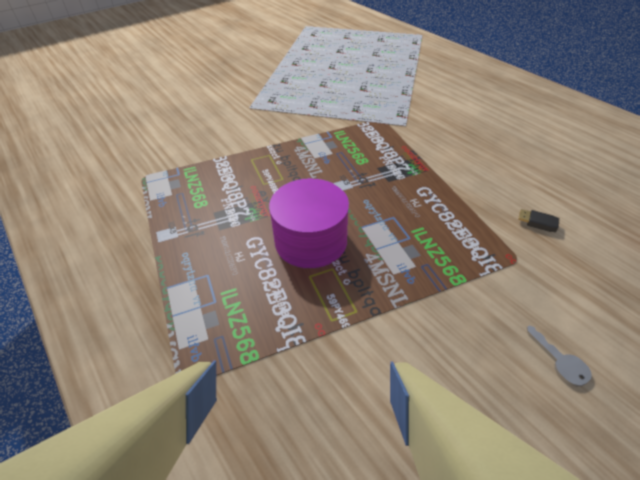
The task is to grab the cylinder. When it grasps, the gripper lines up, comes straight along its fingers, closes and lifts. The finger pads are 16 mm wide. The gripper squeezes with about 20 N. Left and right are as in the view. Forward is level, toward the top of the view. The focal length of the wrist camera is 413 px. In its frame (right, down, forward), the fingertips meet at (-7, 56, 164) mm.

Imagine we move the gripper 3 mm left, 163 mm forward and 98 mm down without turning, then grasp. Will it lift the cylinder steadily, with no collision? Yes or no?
No

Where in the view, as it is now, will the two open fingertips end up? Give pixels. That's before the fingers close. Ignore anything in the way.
(269, 244) and (351, 244)
